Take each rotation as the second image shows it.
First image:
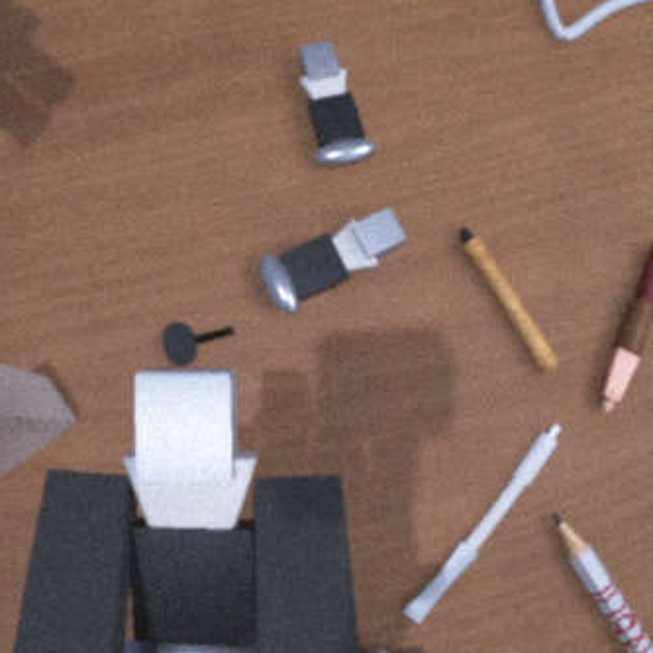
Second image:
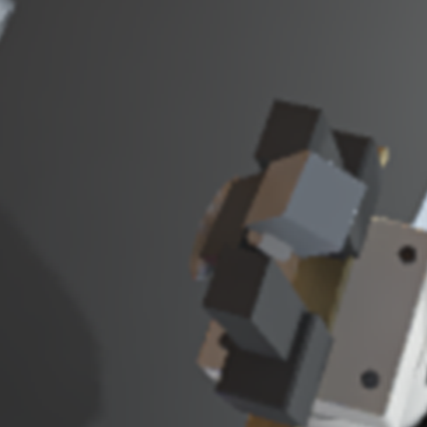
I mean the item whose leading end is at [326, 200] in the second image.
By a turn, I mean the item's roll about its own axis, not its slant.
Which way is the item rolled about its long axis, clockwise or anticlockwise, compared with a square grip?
Clockwise

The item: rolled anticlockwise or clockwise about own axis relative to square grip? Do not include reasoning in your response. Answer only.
Clockwise
